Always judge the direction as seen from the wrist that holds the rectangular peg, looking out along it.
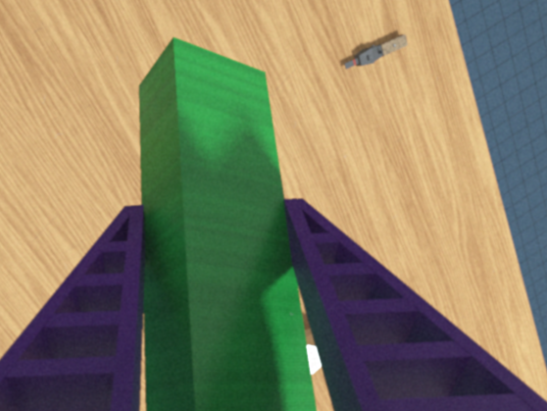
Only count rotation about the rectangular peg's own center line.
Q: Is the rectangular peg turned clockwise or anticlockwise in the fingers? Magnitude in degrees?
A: 30° clockwise
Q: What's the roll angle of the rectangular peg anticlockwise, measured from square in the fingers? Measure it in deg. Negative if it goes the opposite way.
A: -30
